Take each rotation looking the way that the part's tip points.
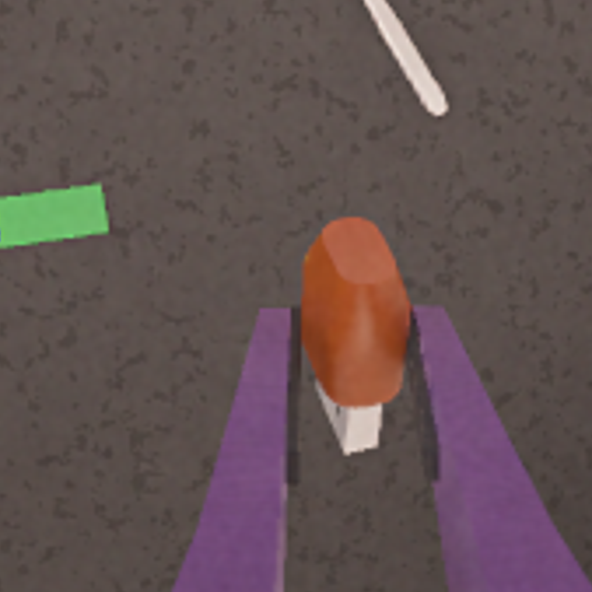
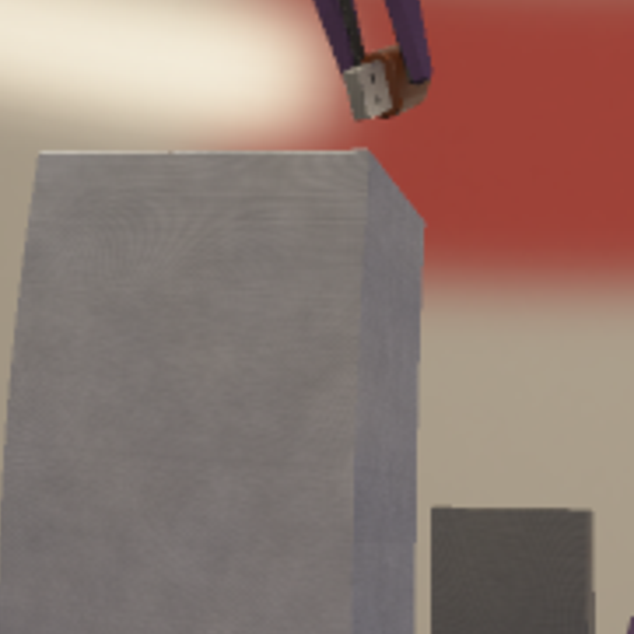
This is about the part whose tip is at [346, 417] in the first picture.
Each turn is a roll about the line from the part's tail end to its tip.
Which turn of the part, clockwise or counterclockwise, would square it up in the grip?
clockwise
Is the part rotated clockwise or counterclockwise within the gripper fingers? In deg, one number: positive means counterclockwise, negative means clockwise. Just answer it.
17
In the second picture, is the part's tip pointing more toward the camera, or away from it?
toward
